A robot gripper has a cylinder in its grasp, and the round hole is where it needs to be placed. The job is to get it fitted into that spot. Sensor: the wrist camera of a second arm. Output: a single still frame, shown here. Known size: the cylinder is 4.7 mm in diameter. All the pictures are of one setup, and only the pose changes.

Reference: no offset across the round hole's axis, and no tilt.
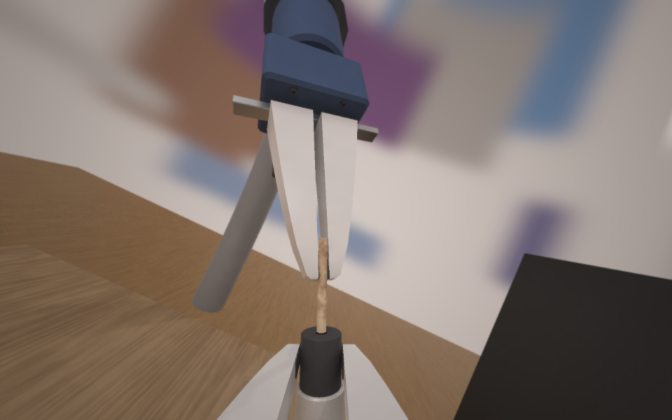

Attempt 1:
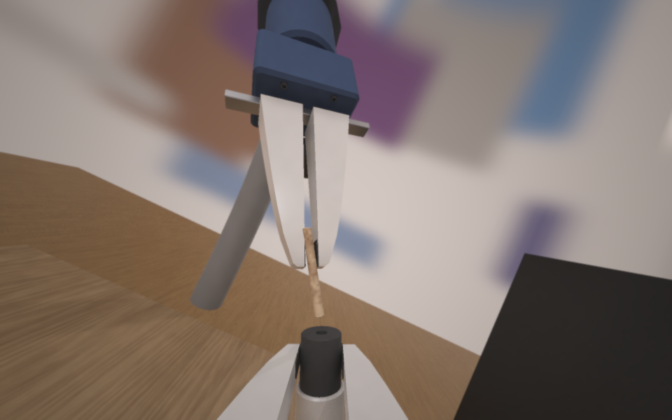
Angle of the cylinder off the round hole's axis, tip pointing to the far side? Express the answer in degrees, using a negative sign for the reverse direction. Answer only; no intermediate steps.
2.8
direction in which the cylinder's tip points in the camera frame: [0.16, 0.98, -0.12]

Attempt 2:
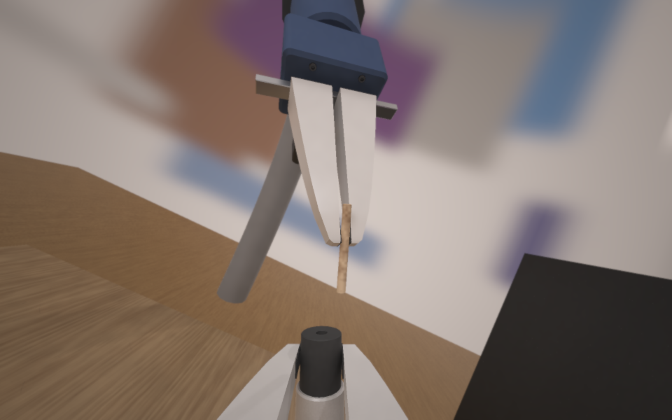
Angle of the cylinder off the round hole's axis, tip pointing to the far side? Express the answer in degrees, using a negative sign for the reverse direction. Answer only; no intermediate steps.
9.0
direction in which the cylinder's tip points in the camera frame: [-0.07, 1.00, -0.02]

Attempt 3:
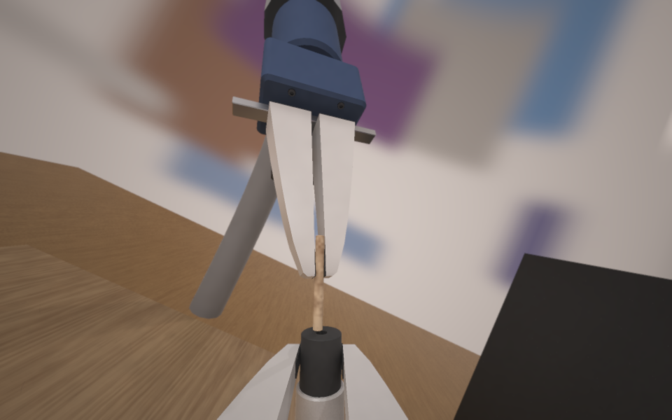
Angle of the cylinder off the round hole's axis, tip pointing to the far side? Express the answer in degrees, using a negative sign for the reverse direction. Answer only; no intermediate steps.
-1.7
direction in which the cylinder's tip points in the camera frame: [-0.01, 0.98, -0.21]

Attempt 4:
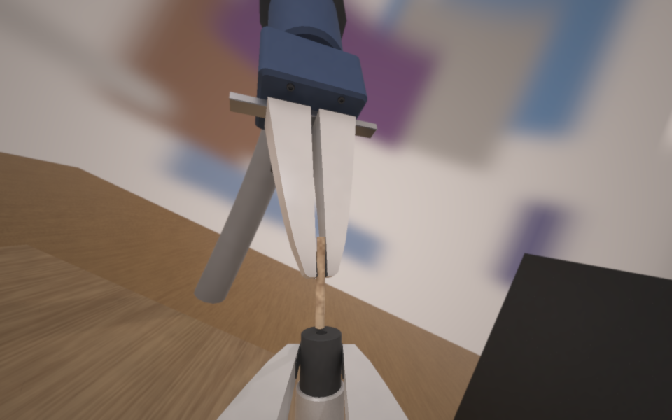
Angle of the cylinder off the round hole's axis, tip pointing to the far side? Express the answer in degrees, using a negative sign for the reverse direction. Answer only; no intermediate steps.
2.3
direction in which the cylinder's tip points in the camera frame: [-0.01, 0.99, -0.14]

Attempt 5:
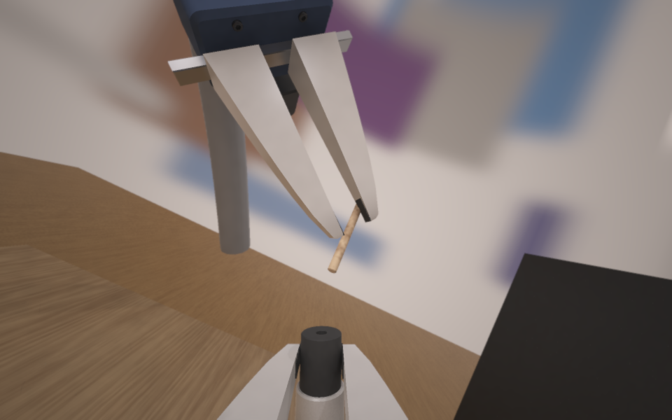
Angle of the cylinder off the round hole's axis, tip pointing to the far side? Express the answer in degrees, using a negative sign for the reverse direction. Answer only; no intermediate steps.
-27.2
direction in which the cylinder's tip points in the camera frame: [-0.36, 0.73, -0.58]

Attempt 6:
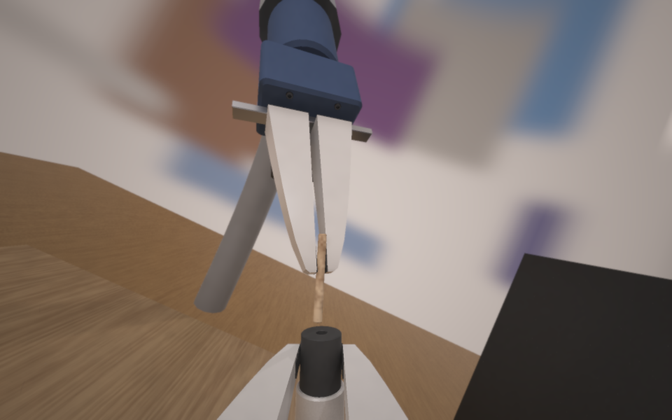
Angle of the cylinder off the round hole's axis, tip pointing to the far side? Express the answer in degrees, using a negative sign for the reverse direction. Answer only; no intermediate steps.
-0.1
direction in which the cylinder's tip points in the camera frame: [-0.05, 0.98, -0.18]

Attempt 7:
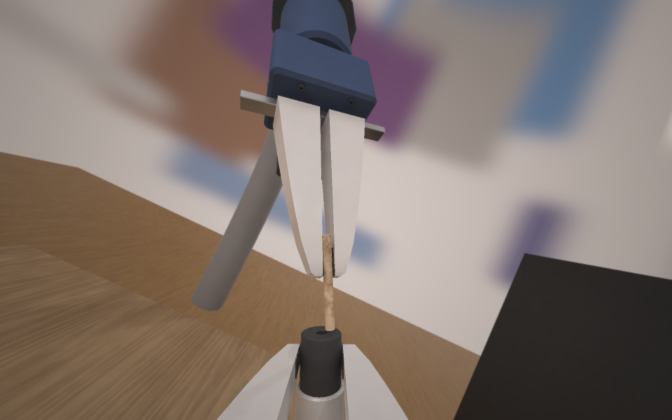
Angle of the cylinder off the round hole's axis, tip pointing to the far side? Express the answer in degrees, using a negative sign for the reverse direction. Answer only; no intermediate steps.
0.8
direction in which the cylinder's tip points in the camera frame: [0.04, 0.99, -0.16]
